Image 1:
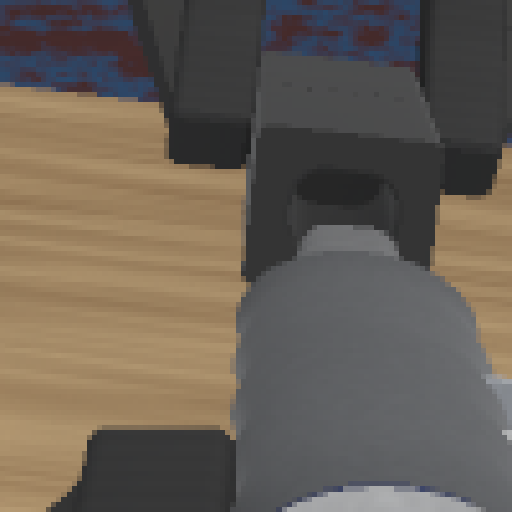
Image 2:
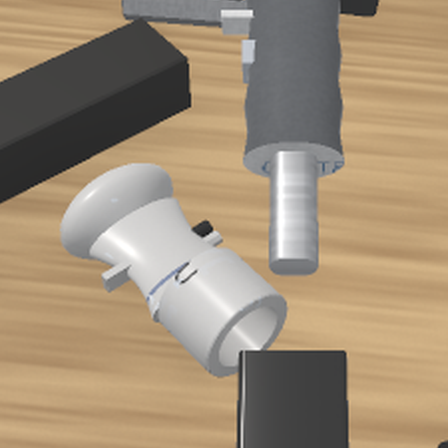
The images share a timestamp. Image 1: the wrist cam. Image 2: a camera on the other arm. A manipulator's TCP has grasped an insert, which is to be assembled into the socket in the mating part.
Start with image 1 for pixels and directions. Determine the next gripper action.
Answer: It's lined up and straight, so push it straight in.

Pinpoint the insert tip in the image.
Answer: [348, 262]

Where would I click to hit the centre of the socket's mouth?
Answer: [343, 214]

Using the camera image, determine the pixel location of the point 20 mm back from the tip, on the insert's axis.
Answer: [360, 347]

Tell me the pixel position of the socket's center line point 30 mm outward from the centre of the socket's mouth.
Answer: [359, 327]

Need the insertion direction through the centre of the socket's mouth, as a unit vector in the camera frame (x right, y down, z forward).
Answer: [-0.04, -0.11, 0.99]

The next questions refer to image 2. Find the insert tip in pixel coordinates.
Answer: [293, 267]

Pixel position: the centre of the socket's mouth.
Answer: [292, 368]

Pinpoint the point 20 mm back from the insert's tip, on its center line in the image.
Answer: [293, 137]

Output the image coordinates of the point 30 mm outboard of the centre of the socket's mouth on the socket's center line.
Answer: [292, 162]

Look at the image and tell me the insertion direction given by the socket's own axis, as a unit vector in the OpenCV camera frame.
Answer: [0.00, 0.92, -0.39]

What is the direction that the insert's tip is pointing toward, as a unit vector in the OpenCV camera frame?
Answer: [0.00, 0.92, -0.39]

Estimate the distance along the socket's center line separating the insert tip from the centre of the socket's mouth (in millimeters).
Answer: 14.1

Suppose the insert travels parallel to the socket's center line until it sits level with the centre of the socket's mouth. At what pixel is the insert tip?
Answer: [293, 368]

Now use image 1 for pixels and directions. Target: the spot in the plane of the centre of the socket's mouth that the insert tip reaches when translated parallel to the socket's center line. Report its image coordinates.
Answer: [341, 214]

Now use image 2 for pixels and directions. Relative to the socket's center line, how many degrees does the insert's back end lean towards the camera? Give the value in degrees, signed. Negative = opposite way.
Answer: 0
